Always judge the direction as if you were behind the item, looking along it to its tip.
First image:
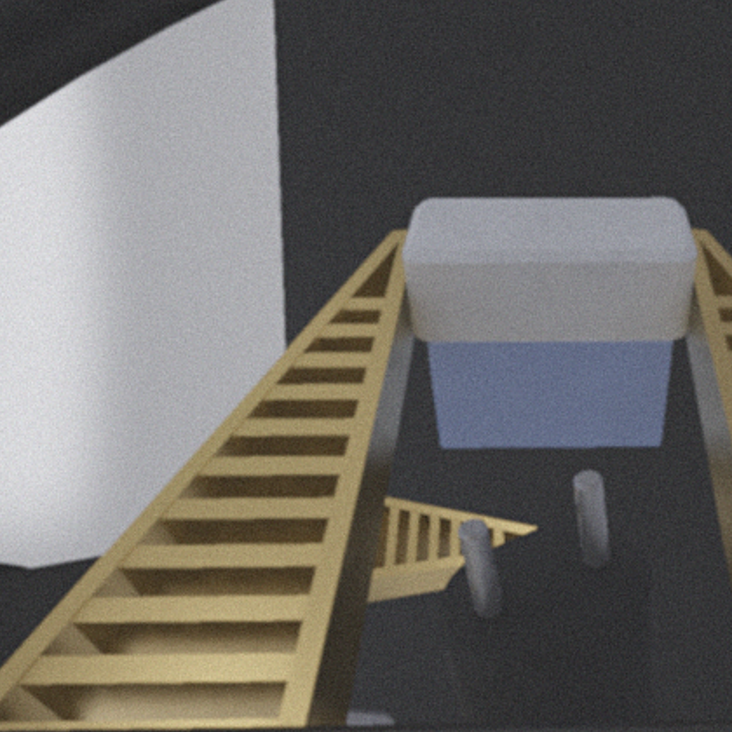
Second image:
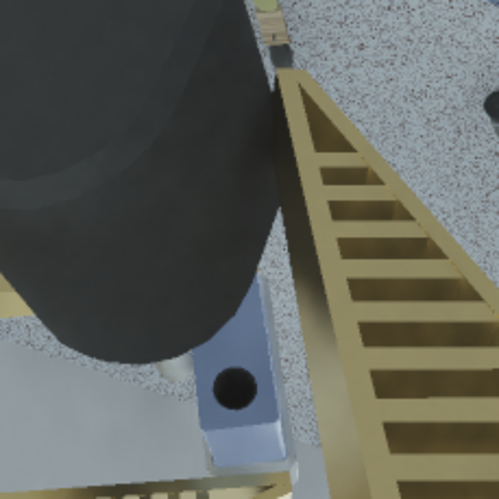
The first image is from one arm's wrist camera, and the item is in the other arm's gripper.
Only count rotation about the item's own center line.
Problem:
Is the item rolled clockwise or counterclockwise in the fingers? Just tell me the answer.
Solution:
Clockwise
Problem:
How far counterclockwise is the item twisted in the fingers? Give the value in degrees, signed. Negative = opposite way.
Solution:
-24
